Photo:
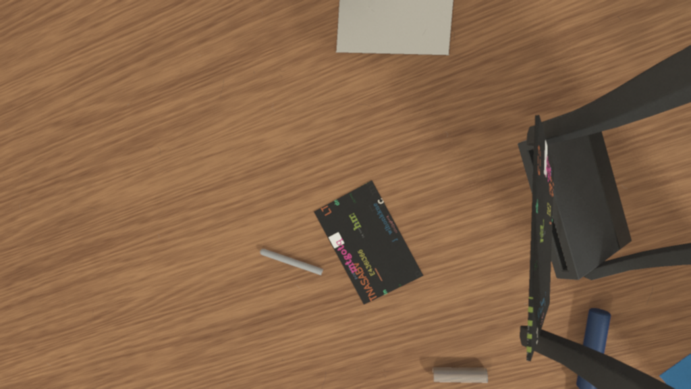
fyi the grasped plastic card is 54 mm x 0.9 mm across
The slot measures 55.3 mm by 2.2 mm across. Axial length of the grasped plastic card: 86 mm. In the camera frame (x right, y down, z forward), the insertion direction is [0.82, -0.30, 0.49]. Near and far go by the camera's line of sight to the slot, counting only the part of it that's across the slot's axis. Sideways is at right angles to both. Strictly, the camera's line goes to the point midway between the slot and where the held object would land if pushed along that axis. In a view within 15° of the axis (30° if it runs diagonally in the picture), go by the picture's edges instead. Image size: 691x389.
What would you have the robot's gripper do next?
Swing the grasped plastic card's back end 2 degrees down in the image and 36 degrees farther from the camera, pivoting on its leading end. Roll it 11 degrees counterclockwise, as seen from its back end. Shift the grasped plastic card 9.0 mm up in the image and 6.7 mm farther from the camera. Then guide it straight in.

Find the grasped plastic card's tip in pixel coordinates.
[550, 235]

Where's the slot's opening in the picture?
[547, 211]

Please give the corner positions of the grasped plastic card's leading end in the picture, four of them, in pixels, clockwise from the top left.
[551, 171], [554, 171], [549, 300], [547, 299]

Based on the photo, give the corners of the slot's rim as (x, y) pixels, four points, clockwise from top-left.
[527, 151], [532, 150], [567, 270], [562, 270]

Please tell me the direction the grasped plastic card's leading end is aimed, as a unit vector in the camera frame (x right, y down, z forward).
[0.48, 0.07, 0.87]

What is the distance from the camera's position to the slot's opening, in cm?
20.4 cm

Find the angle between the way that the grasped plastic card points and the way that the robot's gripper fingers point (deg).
42 degrees

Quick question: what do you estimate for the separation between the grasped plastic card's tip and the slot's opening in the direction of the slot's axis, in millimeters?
16.0 mm

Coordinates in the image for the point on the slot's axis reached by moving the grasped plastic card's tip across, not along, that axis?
[525, 222]

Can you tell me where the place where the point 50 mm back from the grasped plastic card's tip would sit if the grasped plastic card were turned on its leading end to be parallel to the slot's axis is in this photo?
[466, 285]

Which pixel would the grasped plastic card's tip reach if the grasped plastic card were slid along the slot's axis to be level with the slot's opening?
[572, 222]
